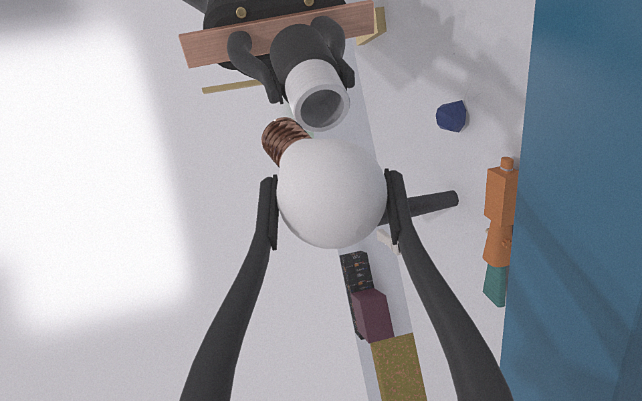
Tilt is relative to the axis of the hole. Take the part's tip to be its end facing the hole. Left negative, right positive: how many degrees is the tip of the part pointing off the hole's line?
-17°
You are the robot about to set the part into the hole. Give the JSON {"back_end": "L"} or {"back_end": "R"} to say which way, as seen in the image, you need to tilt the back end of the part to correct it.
{"back_end": "L"}
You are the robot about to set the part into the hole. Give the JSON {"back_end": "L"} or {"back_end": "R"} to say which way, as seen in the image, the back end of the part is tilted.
{"back_end": "R"}
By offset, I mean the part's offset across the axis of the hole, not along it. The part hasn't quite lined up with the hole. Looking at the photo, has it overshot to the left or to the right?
It has overshot to the left.
